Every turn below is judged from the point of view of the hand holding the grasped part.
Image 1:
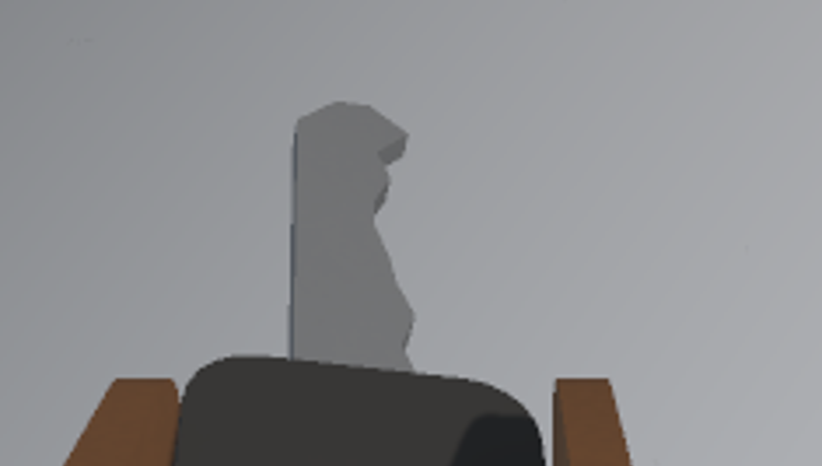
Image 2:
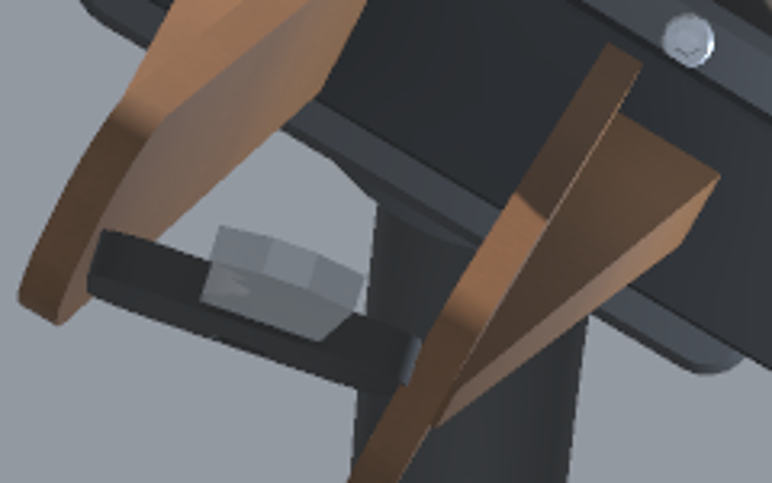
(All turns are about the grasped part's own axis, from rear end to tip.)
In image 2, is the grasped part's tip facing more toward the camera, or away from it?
Toward
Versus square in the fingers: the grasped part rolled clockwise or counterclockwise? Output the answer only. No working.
Clockwise
